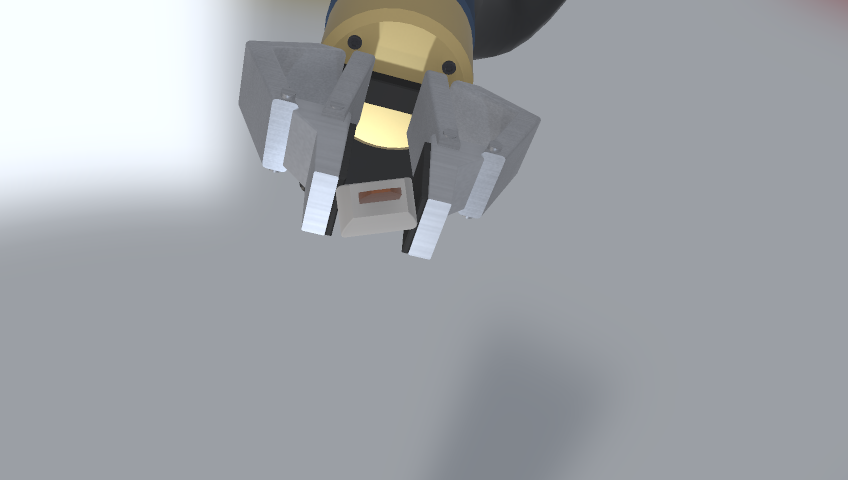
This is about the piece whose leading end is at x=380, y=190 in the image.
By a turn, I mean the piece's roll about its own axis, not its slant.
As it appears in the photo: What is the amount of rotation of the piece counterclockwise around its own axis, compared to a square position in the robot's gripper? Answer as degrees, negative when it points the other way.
20

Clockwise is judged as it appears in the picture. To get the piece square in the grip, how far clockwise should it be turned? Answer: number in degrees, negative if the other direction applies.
20

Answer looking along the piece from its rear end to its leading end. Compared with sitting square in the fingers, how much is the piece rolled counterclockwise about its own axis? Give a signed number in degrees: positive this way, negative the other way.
-20
